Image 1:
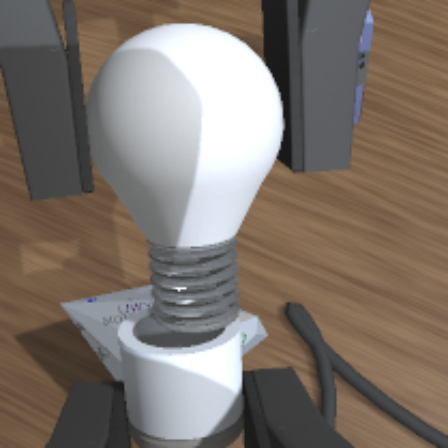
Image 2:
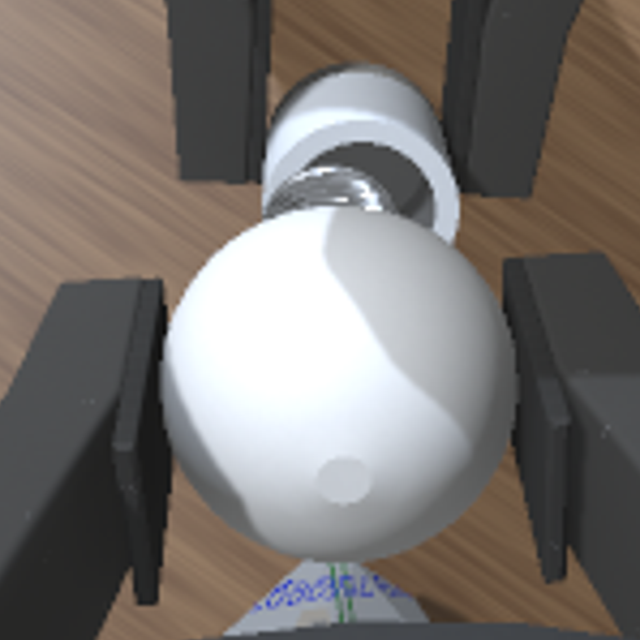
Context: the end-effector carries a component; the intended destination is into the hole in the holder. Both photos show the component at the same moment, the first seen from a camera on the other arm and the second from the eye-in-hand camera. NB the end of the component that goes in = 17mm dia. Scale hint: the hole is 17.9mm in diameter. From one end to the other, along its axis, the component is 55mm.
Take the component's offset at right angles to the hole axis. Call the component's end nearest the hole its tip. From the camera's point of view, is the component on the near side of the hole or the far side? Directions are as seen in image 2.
The far side.

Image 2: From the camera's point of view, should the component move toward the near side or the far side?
Toward the near side.
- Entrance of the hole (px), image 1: [179, 326]
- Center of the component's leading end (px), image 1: [196, 315]
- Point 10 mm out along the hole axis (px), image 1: [175, 278]
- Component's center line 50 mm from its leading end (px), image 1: [179, 51]
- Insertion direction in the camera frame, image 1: [0.07, 0.86, 0.50]
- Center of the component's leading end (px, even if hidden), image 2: [330, 228]
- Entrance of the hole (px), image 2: [361, 212]
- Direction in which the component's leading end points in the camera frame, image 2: [-0.02, -0.46, 0.89]
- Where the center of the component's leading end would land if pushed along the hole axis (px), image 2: [330, 224]
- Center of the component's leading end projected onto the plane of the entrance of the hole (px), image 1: [197, 321]

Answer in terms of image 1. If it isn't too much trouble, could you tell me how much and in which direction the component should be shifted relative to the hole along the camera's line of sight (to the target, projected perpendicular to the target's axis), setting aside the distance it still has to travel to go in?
1.7 mm toward the camera
